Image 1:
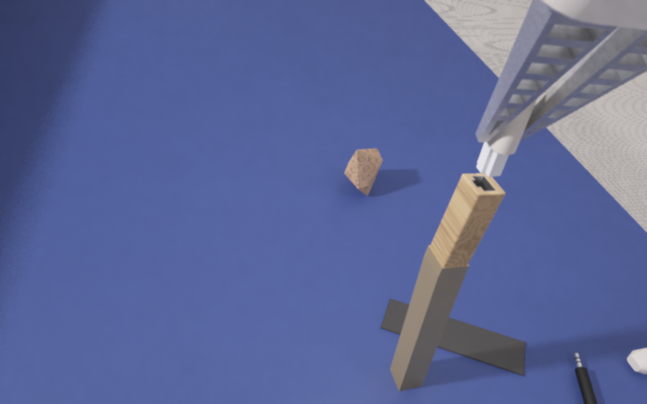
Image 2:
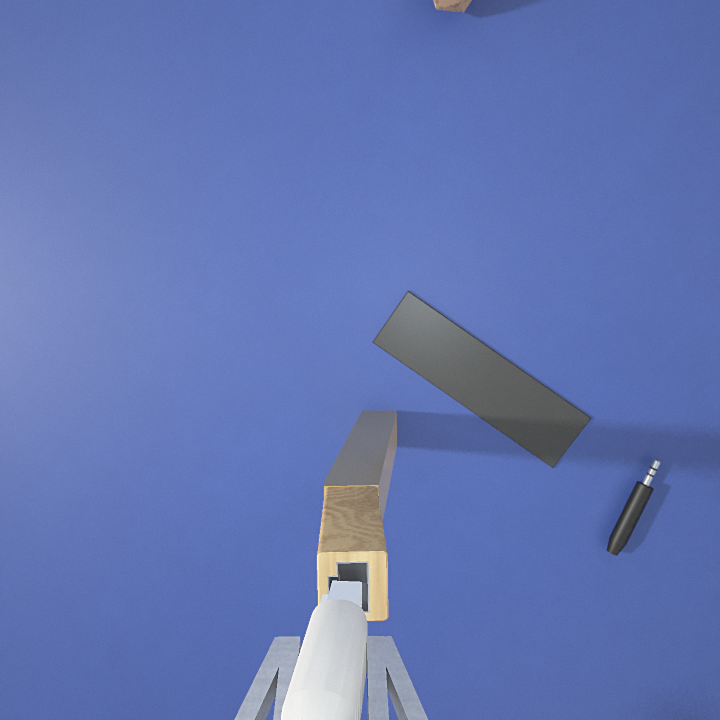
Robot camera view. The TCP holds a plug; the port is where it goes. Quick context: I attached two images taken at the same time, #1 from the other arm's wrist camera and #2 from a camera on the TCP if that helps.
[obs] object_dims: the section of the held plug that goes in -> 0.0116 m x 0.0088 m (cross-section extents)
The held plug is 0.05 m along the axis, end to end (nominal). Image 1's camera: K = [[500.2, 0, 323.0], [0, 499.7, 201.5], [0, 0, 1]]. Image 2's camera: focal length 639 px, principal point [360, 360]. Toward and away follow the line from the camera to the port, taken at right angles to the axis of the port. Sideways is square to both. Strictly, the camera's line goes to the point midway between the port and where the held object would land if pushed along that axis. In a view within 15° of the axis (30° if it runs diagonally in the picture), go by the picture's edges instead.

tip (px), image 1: [488, 169]
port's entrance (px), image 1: [483, 183]
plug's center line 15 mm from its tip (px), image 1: [498, 144]
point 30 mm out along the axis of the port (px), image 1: [508, 132]
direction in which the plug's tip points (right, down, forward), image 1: [-0.09, 0.76, 0.65]
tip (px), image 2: [347, 605]
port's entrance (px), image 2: [352, 587]
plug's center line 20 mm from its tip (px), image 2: [336, 656]
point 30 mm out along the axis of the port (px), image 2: [353, 659]
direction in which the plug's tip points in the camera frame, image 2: [0.08, -0.11, 0.99]
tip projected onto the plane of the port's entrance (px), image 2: [347, 587]
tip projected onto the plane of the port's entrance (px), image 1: [481, 183]

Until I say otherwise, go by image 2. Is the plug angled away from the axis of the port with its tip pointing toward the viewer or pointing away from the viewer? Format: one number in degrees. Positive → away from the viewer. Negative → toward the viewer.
0

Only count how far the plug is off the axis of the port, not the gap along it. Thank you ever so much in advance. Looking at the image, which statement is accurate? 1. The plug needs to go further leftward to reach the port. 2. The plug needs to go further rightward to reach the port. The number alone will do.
2

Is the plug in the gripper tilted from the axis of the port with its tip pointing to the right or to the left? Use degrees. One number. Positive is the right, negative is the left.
6

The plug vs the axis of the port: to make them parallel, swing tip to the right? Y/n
no
